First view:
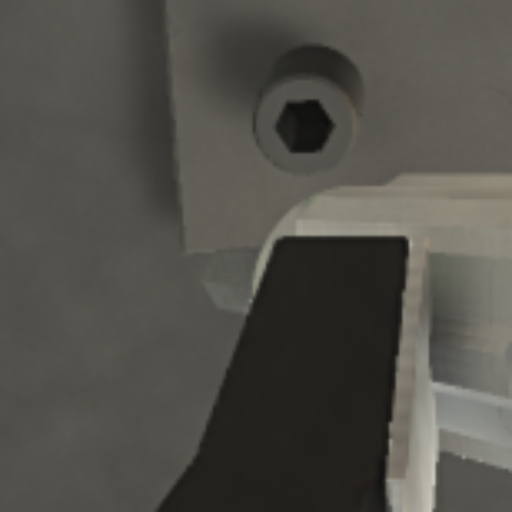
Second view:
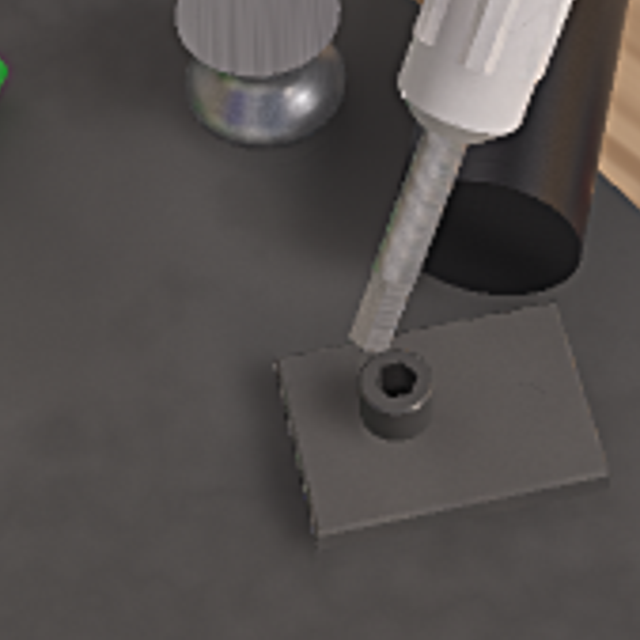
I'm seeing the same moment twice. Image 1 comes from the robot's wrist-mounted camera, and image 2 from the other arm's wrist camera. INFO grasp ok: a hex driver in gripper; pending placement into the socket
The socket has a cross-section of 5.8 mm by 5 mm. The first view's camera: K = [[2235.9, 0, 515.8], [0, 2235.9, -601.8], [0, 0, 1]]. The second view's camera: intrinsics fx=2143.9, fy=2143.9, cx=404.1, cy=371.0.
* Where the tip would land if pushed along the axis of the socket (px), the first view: (262, 180)
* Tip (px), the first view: (231, 277)
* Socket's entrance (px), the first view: (304, 126)
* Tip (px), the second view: (368, 342)

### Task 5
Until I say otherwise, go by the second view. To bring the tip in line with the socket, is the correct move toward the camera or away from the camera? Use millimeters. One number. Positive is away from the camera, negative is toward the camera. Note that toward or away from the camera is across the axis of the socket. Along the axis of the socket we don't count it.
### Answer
5.8
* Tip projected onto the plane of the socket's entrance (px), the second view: (372, 419)

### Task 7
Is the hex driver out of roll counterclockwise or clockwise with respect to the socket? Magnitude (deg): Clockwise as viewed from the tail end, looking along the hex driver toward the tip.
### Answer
2° clockwise
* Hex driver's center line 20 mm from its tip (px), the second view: (421, 200)
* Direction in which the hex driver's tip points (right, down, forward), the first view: [-0.37, 0.31, 0.88]
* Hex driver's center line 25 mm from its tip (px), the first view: (317, 289)
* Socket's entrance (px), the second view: (395, 379)
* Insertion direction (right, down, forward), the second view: [0.01, 0.52, 0.85]

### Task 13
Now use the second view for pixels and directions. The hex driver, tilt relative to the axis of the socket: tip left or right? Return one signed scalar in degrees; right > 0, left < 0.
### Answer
-20

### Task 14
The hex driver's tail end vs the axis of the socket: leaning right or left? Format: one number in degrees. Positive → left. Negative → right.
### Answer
-20

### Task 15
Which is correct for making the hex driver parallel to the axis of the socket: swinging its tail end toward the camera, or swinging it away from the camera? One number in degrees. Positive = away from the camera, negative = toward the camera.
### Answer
-28

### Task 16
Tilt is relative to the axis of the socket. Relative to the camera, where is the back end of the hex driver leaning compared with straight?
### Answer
Away from the camera

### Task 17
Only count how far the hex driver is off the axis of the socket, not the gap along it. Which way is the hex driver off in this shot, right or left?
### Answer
It's off to the left.

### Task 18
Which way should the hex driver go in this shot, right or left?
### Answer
It should go right.
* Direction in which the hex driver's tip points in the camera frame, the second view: [-0.32, 0.82, 0.47]
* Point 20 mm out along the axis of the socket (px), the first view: (273, 226)
